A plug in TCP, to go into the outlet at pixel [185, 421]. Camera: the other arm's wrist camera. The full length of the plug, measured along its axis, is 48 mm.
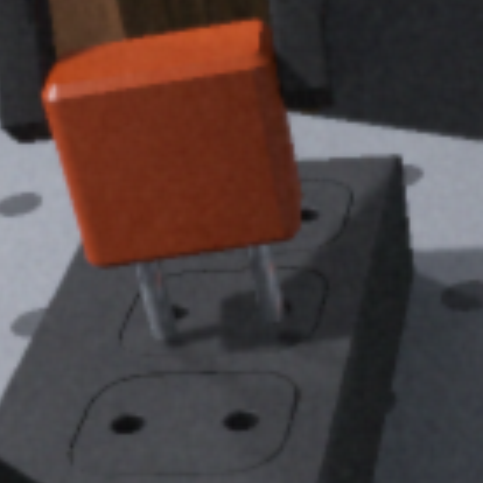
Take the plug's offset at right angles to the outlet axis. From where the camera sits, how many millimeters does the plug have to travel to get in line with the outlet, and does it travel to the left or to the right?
9.0 mm, to the left
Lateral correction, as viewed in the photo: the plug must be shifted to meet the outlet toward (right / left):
Left
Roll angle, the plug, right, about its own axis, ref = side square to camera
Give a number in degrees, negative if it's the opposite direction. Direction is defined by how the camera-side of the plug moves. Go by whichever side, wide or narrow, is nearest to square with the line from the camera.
-9
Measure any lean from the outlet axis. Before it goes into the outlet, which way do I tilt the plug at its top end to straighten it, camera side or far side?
Camera side
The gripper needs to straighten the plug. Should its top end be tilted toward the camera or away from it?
toward
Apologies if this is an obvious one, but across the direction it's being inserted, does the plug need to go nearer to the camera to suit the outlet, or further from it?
nearer
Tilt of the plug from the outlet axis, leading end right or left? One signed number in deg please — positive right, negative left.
1
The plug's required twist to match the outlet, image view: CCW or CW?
CW
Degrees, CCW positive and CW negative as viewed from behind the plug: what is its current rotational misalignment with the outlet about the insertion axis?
9°
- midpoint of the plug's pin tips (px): (219, 327)
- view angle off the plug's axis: 63°
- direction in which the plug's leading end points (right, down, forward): [0.15, 0.77, 0.61]
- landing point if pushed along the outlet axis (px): (221, 335)
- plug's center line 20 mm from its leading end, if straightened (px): (197, 222)
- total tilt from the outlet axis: 4°
